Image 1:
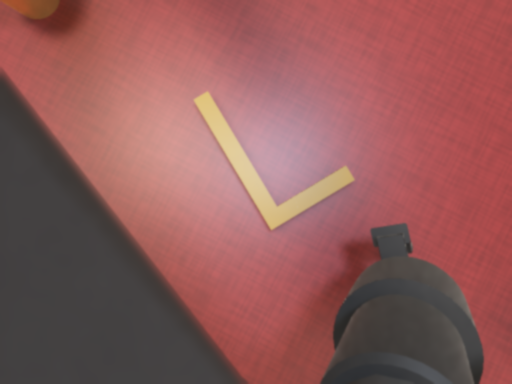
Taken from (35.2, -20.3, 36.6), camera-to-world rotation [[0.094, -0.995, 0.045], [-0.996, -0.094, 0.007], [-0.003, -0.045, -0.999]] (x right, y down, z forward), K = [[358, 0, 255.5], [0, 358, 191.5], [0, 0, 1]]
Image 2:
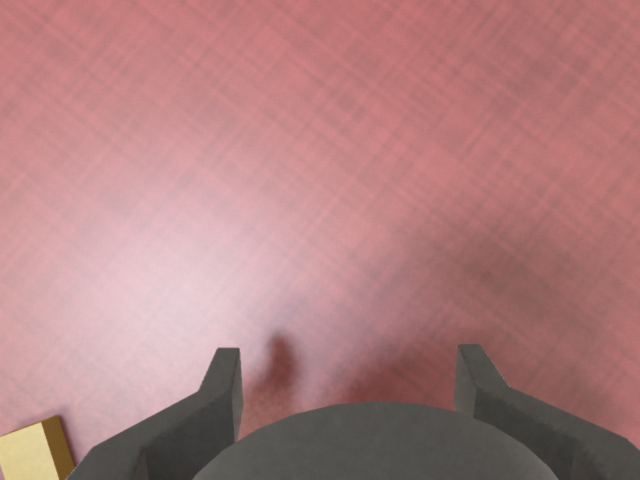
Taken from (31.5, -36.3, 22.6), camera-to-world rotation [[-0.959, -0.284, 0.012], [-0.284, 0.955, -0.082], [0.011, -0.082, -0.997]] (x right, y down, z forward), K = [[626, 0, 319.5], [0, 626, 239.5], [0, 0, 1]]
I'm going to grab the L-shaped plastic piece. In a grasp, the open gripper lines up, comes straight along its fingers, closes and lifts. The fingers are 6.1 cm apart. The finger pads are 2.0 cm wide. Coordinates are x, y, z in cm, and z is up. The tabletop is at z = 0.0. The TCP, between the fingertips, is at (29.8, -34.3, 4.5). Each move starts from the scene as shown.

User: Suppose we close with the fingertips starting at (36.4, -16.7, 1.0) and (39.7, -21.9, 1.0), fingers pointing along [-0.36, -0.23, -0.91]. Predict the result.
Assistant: It's held firmly, and lifts cleanly.

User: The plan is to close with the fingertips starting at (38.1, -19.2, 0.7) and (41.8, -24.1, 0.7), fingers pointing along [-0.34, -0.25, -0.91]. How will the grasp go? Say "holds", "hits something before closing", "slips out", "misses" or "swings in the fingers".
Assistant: hits something before closing

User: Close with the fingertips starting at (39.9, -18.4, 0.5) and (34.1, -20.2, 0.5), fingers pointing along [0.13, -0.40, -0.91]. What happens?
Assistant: A finger hits the L-shaped plastic piece on the way in.

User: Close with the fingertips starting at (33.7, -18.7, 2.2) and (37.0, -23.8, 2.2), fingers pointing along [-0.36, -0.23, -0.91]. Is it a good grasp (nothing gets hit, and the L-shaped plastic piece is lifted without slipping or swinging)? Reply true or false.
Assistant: false

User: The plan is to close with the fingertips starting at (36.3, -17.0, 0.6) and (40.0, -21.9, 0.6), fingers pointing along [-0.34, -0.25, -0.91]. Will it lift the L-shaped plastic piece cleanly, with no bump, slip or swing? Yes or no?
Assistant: Yes

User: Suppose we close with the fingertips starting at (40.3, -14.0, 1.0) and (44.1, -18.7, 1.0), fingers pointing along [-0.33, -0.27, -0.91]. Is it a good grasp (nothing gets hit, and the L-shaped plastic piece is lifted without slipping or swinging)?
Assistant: Yes
